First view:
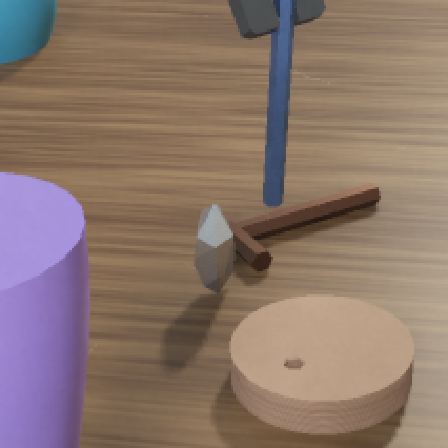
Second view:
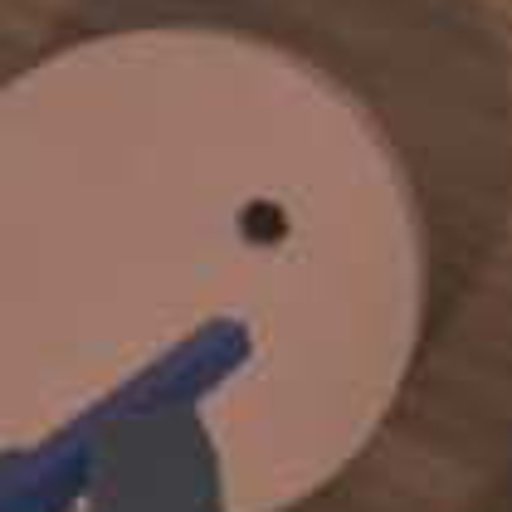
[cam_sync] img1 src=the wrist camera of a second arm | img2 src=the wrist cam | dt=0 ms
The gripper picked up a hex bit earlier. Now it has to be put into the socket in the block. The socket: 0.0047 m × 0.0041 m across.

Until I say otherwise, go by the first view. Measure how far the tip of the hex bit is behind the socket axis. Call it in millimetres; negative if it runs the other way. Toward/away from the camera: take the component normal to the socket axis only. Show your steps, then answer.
Tip at [272, 203], socket at [293, 363]
Gap along the axis ≈ 39.6 mm
Pushed straight in, it lands at [274, 356]
Its miss has a component of 6.4 px away from the viewer
Scale that way ≈ 2.52 px/mm
Offset = 6.4 / 2.52 = 2.5 mm
=> 2.5
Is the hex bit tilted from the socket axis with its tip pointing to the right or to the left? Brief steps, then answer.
Tip at [272, 203]
30 mm back along its center line: [281, 61]
If it were straight, that would be at [270, 64]
The difference has a component of 10.7 px to the right
At about 5.15 px/mm, that's 10.7 / 5.15 = 2.1 mm
Its back end leans asin(2.1 / 30) = 4° that way, so its tip points to the left
=> Left
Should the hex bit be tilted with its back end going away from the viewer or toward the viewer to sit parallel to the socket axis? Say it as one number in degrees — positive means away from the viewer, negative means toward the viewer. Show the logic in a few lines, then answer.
Tip at [272, 203]
30 mm back along its center line: [281, 61]
If it were straight, that would be at [270, 64]
The difference has a component of 3.1 px away from the viewer
At about 1.85 px/mm, that's 3.1 / 1.85 = 1.7 mm
Its back end leans asin(1.7 / 30) = 3° that way, so its tip points toward the viewer
=> -3
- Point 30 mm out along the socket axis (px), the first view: [293, 249]
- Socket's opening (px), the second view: [261, 224]
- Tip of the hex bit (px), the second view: [225, 343]
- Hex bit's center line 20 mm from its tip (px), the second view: [149, 402]
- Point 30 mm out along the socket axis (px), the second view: [200, 272]
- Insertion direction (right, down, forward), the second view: [0.29, -0.07, 0.96]
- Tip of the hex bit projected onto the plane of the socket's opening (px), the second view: [303, 268]
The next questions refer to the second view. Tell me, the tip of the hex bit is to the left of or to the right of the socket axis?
Right
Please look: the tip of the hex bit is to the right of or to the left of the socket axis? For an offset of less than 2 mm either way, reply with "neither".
Right
